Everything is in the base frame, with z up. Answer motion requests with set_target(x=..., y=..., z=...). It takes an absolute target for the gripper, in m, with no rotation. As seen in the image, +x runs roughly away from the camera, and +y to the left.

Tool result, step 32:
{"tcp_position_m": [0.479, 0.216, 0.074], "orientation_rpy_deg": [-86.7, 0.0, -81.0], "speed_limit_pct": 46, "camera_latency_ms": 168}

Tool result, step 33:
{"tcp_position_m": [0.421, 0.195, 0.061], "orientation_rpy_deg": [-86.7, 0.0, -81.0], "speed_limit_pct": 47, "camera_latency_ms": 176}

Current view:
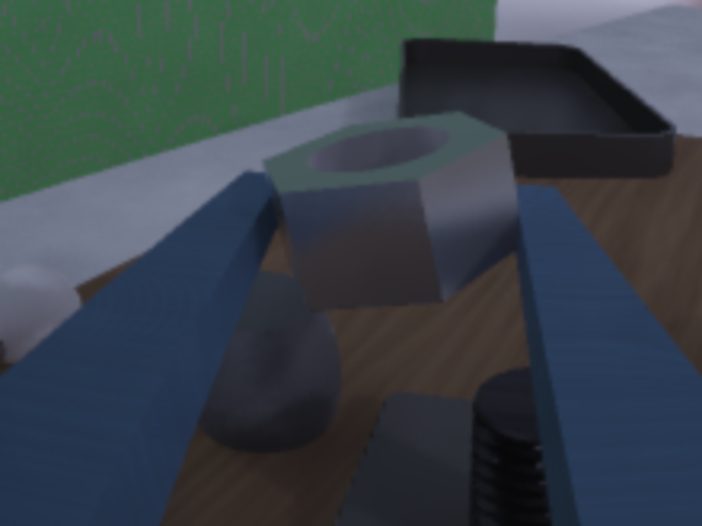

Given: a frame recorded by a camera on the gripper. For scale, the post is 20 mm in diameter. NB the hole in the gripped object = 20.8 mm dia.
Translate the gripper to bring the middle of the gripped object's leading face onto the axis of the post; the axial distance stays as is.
set_target(x=0.412, y=0.173, z=0.061)

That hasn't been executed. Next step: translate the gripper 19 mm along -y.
set_target(x=0.421, y=0.176, z=0.061)
